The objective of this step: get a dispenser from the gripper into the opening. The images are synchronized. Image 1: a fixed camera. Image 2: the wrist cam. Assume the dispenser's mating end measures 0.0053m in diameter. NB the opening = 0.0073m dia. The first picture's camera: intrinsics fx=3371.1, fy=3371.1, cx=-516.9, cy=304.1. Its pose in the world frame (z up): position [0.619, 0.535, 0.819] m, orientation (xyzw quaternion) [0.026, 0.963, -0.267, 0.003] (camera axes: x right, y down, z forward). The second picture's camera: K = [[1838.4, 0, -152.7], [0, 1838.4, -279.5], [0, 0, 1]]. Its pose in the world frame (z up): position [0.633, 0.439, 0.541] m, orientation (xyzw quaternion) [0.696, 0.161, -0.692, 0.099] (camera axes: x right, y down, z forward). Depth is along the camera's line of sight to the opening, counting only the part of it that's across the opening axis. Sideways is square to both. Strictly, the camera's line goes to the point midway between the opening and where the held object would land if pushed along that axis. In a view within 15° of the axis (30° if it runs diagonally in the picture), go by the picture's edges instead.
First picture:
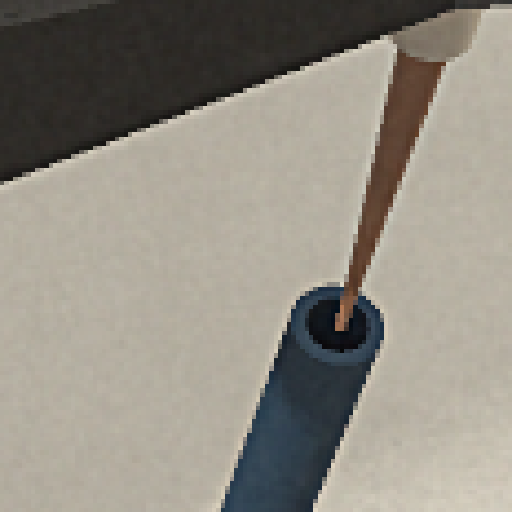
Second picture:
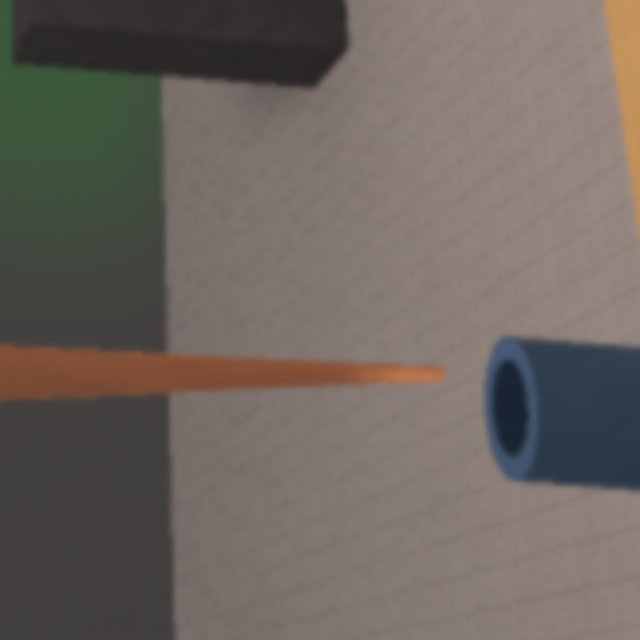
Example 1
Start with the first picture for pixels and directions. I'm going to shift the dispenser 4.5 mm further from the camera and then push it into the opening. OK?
Not yet. Tilt the dispenser's rear end 3° to the right and 4° nearer to the camera, pivoting on its tip. Then make that move, and slide it straight in.
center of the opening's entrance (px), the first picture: [337, 324]
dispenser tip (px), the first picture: [340, 327]
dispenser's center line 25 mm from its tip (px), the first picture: [381, 191]
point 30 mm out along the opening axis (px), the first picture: [392, 182]
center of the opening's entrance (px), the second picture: [509, 407]
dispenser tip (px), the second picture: [443, 373]
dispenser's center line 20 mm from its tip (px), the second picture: [181, 373]
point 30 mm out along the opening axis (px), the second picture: [128, 378]
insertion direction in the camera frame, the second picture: [1.00, 0.09, 0.02]
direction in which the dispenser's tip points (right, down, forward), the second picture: [1.00, 0.00, 0.00]
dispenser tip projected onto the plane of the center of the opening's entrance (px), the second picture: [528, 380]
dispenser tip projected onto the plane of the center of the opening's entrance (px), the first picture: [329, 356]
